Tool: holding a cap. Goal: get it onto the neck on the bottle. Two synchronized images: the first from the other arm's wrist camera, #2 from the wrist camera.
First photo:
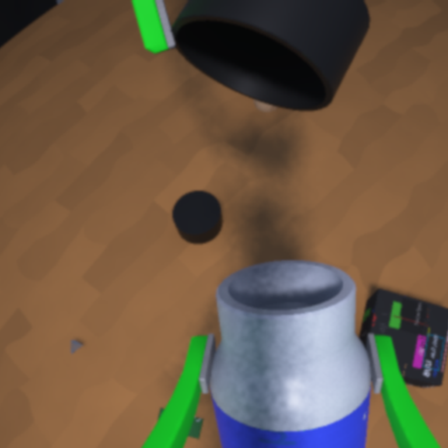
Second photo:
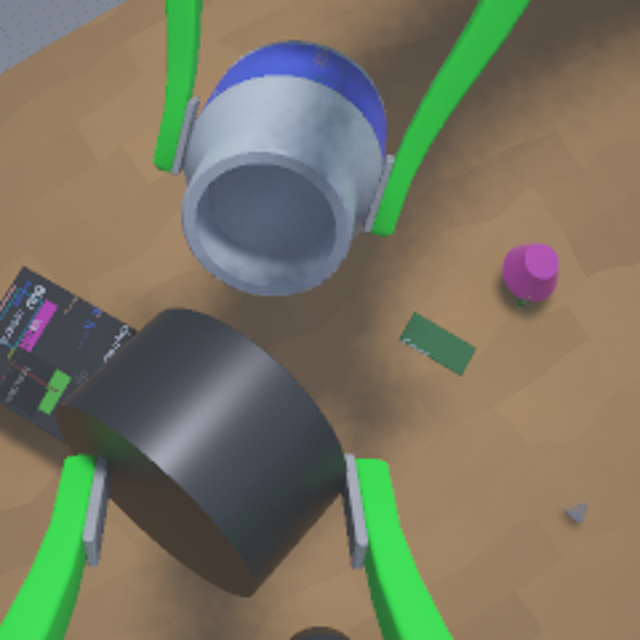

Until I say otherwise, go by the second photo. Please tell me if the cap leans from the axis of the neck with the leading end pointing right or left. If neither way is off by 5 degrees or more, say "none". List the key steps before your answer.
Leading end at (246, 406)
20 mm back along its center line: (176, 479)
If it were straight, that would be at (226, 483)
The difference has a component of 49.6 px left
At about 5.56 px/mm, that's 49.6 / 5.56 = 8.9 mm
Its back end leans asin(8.9 / 20) = 26° that way, so its leading end points right
So: right

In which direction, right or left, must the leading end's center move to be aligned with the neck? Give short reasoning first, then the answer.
Leading end at (246, 406), neck at (265, 227)
Gap along the axis ≈ 66.5 mm
Pushed straight on, it lands at (290, 233)
Its miss has a component of 26.2 px right
Scale that way ≈ 3.93 px/mm
Offset = 26.2 / 3.93 = 6.7 mm
So: left

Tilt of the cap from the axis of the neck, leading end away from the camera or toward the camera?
toward

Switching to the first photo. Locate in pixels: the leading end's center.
(249, 67)

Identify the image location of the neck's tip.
(285, 283)

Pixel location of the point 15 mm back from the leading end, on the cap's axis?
(272, 27)

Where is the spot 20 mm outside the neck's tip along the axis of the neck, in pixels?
(282, 223)

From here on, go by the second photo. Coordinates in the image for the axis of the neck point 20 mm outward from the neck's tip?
(252, 268)

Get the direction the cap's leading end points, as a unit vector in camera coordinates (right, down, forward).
[0.65, -0.69, 0.32]

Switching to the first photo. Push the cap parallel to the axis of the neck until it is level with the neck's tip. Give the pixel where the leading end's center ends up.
(264, 285)
